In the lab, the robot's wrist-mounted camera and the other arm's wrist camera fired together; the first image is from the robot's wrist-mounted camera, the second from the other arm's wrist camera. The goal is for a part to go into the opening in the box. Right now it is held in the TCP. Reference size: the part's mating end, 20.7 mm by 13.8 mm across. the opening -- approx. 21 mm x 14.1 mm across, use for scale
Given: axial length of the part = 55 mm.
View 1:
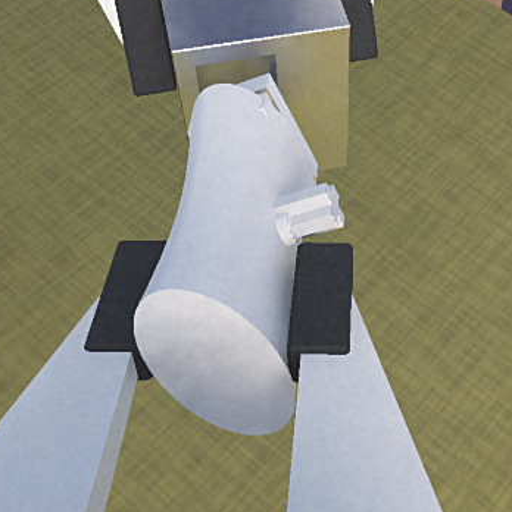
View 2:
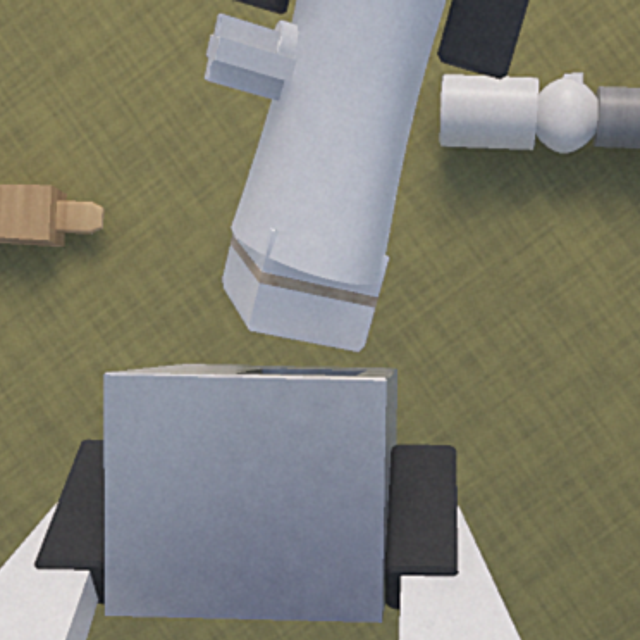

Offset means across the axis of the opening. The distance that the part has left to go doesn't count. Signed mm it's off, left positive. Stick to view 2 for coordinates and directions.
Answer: 2.2 mm

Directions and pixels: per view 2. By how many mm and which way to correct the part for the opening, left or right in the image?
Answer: 2.2 mm right

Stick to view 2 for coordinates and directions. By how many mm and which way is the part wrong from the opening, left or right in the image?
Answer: 2.2 mm left

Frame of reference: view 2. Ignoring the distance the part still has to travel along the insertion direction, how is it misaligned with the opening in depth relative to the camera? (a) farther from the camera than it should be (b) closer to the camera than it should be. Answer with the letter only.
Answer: a

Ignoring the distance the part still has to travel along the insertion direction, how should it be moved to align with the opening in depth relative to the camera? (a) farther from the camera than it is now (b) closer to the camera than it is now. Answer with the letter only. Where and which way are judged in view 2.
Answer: b

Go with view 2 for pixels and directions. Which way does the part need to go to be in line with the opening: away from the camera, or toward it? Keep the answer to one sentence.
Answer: It needs to go toward the camera.

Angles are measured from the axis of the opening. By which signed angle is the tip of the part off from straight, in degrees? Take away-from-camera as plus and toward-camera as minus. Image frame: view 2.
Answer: +14°

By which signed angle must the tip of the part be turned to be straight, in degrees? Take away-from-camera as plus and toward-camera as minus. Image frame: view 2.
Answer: -14°

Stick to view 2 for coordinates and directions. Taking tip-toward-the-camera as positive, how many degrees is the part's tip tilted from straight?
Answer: -14 degrees

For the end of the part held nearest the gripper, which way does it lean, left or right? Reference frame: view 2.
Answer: right
